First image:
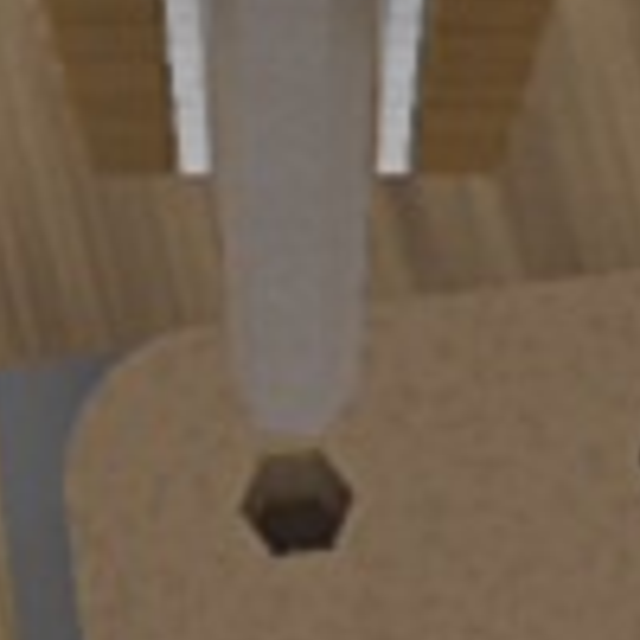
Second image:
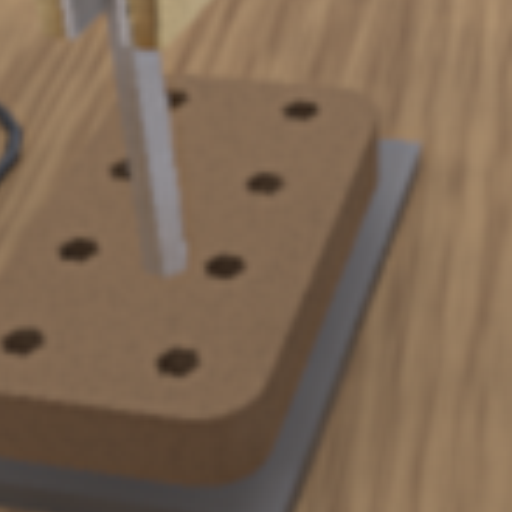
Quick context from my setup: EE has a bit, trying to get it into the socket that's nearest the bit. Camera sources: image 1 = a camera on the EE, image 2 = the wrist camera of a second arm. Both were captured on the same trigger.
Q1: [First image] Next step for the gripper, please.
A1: Roll the bit 12.4° anticlockwise, as seen from its back end. Then push it straight in.
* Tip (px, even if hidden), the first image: (294, 381)
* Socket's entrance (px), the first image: (297, 502)
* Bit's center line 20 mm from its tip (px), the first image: (293, 228)
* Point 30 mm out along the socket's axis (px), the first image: (296, 317)
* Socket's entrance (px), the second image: (178, 361)
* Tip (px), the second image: (165, 265)
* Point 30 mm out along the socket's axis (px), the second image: (159, 219)
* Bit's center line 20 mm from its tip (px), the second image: (151, 163)
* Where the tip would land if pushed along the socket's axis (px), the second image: (178, 361)
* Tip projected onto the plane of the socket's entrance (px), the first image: (295, 502)
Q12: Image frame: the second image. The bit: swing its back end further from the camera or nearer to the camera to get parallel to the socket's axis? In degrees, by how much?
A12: 0.5° further
